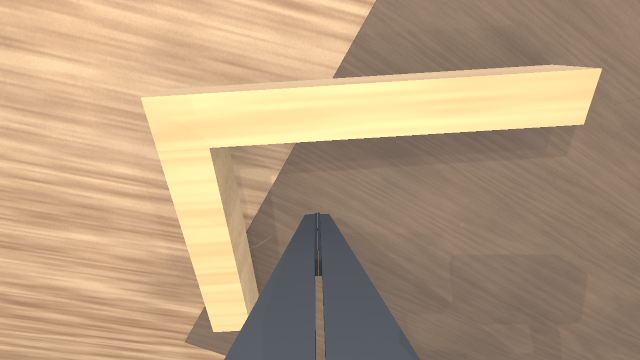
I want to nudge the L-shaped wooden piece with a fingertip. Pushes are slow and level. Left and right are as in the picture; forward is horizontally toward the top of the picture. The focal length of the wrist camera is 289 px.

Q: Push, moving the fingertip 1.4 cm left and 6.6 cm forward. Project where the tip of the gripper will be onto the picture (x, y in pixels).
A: (277, 69)

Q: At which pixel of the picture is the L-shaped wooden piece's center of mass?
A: (302, 163)

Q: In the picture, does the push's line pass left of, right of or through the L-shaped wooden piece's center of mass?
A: Through it

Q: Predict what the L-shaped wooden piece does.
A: It slides along with almost no turn.
